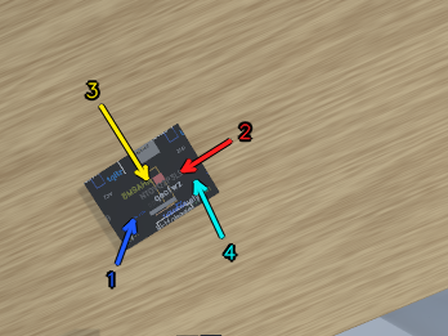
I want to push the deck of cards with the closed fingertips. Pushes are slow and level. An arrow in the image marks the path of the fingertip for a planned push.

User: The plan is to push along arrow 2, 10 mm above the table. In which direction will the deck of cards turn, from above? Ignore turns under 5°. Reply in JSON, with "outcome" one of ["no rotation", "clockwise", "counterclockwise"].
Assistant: {"outcome": "no rotation"}
